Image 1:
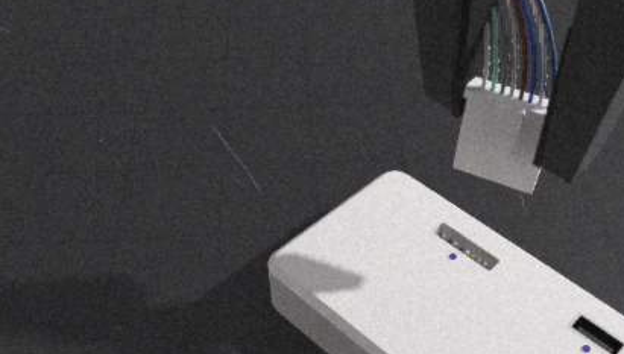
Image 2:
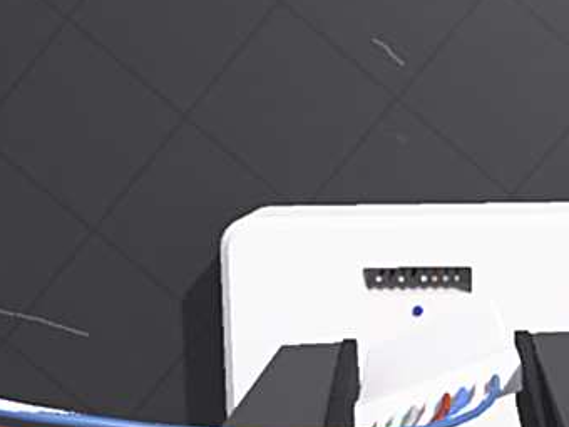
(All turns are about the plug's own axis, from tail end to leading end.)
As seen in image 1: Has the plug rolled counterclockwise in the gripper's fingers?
yes
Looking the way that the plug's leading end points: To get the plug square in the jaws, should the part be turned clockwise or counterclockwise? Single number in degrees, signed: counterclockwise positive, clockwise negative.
-19
